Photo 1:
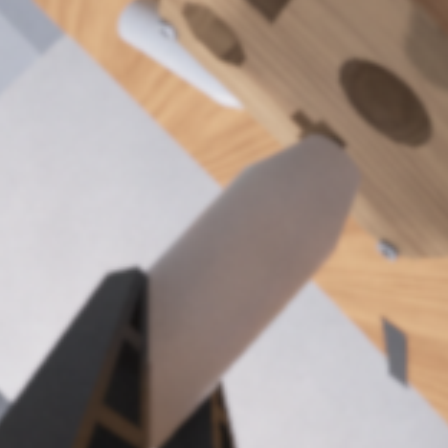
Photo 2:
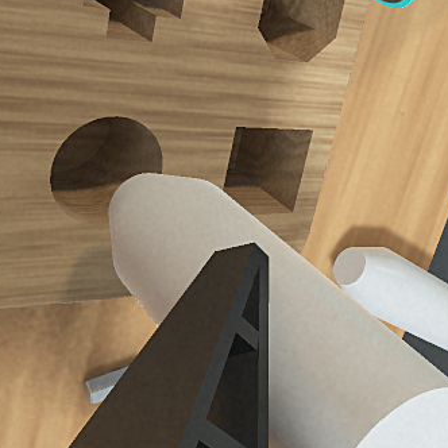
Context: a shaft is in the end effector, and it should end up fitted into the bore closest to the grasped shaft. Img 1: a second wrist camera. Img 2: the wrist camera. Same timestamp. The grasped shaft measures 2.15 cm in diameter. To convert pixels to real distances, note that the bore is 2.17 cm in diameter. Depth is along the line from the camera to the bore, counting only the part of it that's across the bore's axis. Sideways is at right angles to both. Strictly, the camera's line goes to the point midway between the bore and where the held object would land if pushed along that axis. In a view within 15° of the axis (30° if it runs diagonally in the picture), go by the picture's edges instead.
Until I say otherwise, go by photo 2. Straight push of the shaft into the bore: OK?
Yes. It's lined up and straight, so guide it straight in.
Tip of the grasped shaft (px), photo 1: (334, 160)
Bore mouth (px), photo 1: (384, 104)
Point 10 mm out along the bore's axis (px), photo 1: (352, 139)
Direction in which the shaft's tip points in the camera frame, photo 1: [0.68, -0.72, 0.15]
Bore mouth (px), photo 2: (108, 172)
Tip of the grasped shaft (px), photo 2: (143, 206)
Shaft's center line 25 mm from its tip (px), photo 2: (212, 276)
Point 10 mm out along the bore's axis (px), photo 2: (130, 193)
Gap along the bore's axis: 15.3 mm
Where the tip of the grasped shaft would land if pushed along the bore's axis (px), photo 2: (108, 171)
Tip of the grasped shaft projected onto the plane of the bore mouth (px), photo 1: (384, 104)

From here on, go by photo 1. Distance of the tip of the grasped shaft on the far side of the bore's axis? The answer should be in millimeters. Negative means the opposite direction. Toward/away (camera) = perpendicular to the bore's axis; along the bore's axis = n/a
+0.1
